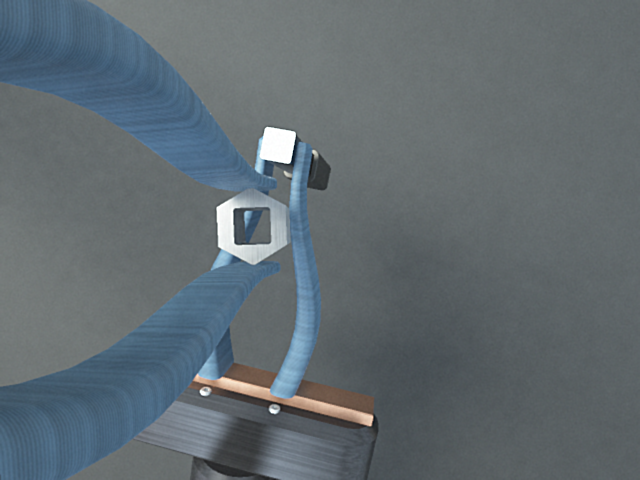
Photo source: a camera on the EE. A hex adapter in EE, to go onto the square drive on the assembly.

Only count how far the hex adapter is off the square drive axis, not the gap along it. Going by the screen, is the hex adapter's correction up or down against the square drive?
The correction is up on the screen.
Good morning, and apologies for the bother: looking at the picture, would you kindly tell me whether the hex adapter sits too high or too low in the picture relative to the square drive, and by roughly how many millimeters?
Too low, by 33.7 mm
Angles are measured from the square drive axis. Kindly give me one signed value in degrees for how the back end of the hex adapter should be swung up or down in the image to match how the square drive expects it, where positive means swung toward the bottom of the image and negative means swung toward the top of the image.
+4°
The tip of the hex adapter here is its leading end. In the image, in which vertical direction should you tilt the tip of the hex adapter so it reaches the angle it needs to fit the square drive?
Up
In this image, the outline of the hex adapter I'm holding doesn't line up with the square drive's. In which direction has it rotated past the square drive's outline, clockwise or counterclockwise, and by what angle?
Counterclockwise, 13°.
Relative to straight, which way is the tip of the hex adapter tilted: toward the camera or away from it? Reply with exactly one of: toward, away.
away
